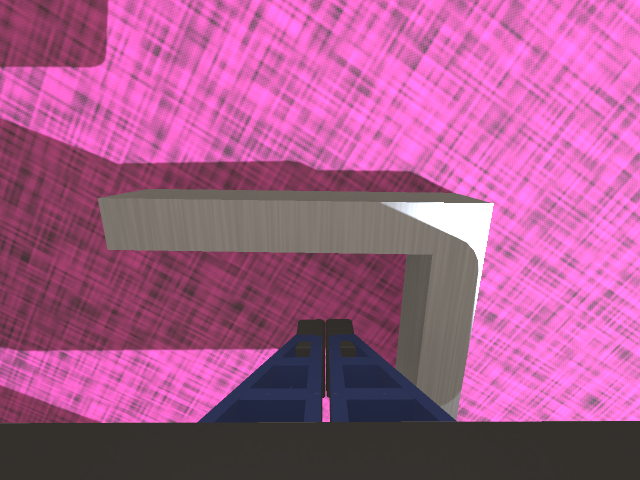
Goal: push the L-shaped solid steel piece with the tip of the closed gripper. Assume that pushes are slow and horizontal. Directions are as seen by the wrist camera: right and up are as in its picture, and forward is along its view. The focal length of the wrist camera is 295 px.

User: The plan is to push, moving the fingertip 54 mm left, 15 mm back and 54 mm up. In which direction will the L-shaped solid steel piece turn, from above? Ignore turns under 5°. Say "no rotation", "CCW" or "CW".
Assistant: CW
